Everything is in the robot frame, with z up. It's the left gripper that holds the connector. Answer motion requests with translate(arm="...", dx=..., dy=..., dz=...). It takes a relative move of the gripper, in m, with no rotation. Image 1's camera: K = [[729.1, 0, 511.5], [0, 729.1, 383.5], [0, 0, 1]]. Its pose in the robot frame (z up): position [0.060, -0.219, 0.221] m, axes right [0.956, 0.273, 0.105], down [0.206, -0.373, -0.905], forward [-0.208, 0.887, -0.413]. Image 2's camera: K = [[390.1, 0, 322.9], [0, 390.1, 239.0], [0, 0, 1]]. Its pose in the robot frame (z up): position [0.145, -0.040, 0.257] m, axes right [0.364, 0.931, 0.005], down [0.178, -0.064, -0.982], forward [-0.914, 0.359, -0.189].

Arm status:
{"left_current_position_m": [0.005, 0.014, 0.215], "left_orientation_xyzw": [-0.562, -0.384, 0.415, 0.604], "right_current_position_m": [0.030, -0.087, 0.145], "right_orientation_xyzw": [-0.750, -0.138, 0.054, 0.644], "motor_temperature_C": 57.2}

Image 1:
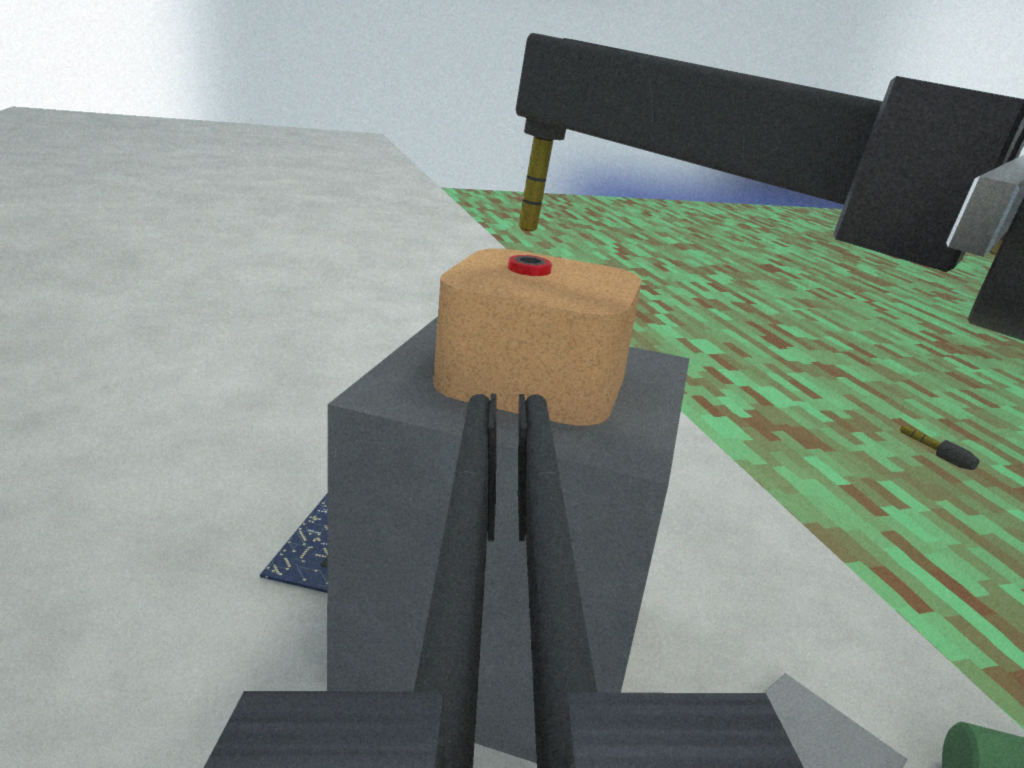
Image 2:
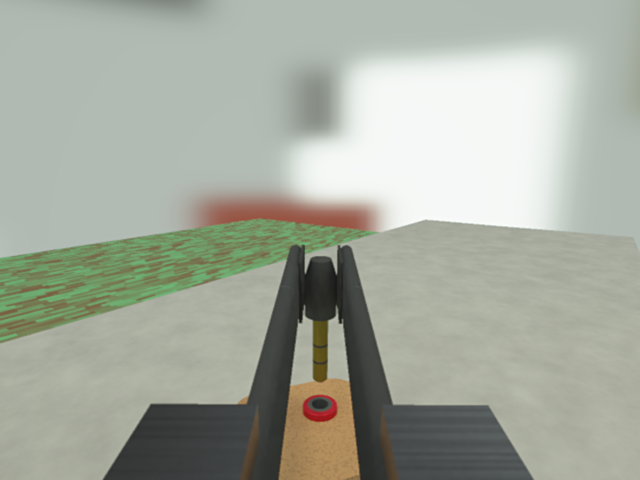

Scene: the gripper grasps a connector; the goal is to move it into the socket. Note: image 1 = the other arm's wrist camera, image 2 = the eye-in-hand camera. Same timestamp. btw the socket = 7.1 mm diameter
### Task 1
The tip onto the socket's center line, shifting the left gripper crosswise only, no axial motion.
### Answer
translate(arm="left", dx=0.003, dy=-0.001, dz=0.000)
